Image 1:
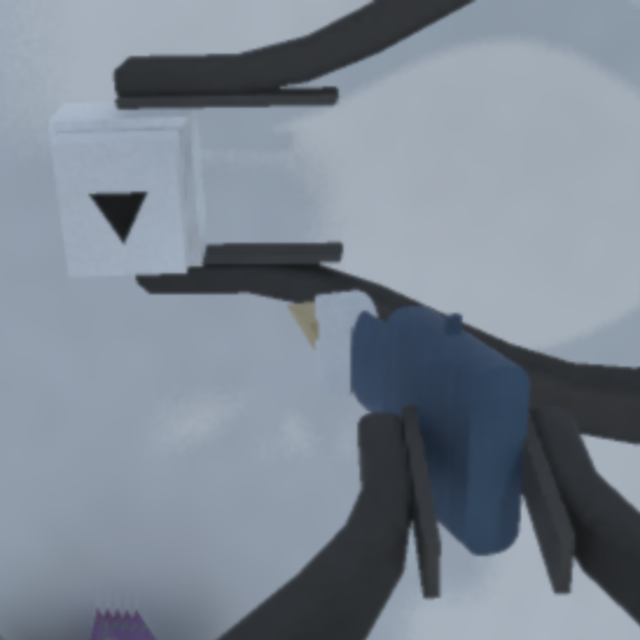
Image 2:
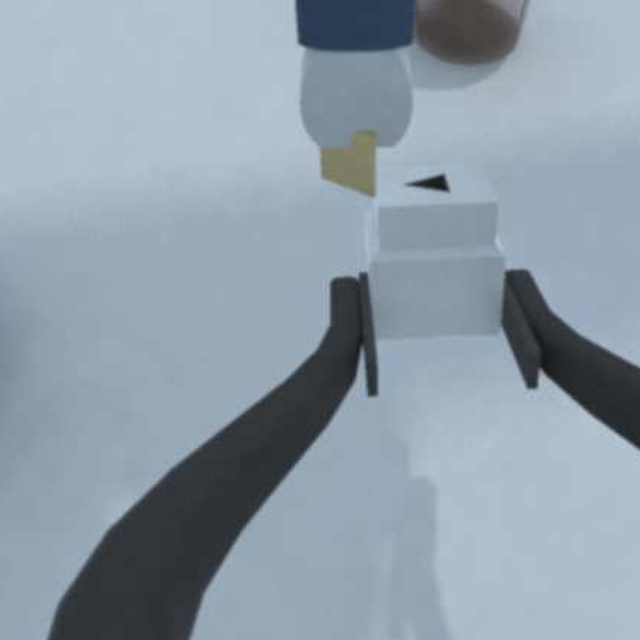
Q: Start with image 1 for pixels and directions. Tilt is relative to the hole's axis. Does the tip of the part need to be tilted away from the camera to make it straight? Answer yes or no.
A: no
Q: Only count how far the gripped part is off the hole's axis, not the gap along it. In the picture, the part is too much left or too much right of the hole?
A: Too much right
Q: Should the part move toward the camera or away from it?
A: toward
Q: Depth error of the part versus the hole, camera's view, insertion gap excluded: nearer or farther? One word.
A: farther
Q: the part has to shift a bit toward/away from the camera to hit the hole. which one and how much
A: toward, 4.8 mm
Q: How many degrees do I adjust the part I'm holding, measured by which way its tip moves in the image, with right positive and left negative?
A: 19°
